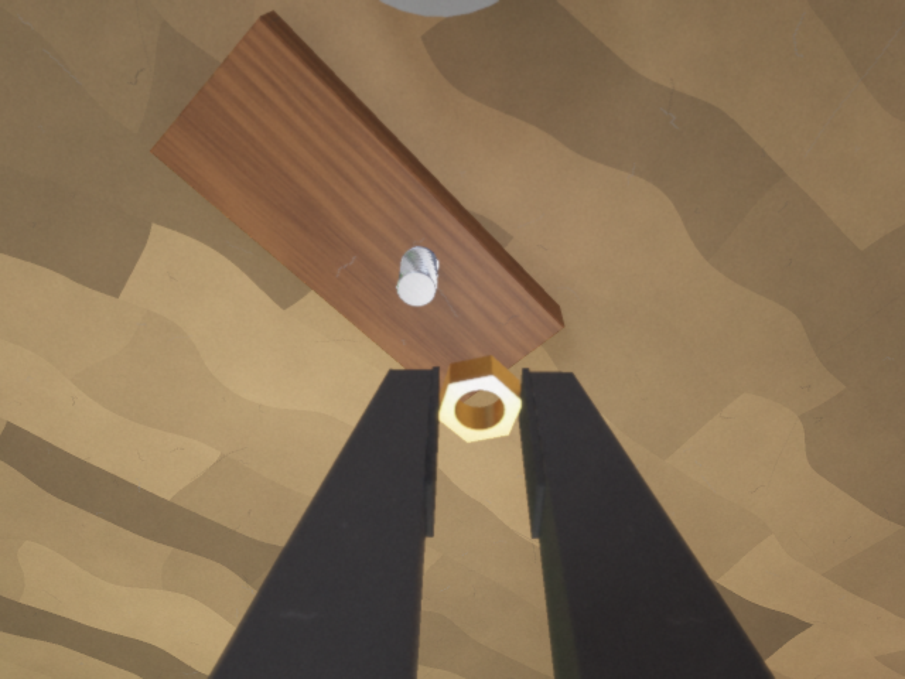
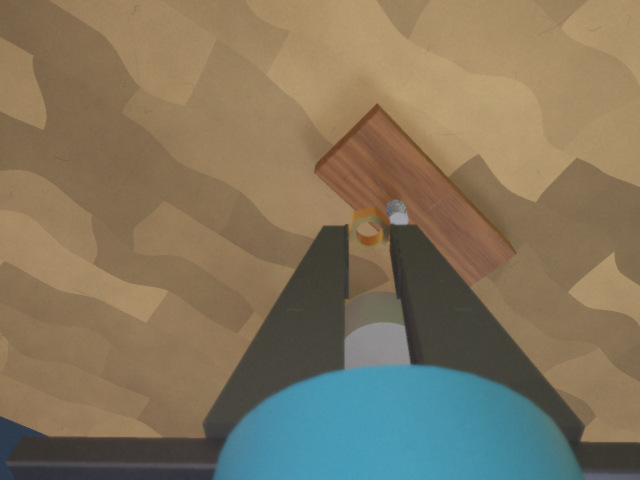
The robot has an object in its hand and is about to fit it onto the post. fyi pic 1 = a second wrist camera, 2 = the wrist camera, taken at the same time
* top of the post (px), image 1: (416, 289)
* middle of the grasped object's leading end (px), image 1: (478, 387)
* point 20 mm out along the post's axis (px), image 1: (409, 342)
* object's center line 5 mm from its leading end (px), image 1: (479, 404)
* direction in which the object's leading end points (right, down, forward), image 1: [0.00, -0.54, 0.84]
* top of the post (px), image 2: (398, 221)
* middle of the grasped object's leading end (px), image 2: (368, 224)
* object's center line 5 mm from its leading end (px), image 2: (369, 231)
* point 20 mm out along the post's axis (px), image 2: (403, 246)
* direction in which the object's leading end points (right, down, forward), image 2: [0.04, -0.49, 0.87]
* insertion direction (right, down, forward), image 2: [0.04, -0.49, 0.87]
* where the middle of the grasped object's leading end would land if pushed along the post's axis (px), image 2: (366, 200)
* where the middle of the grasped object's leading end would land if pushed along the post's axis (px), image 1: (477, 329)

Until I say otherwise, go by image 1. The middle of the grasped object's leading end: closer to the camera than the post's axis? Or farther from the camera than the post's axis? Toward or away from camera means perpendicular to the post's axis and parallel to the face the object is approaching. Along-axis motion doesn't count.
farther

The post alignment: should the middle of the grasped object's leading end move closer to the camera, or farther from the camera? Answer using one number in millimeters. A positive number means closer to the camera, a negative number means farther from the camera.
8.5

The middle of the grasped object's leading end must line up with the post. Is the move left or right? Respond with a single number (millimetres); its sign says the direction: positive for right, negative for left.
-12.6

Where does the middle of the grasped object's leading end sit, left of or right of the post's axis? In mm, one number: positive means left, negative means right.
-12.6

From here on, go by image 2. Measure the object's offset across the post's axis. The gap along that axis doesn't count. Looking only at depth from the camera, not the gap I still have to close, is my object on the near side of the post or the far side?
It's on the near side.
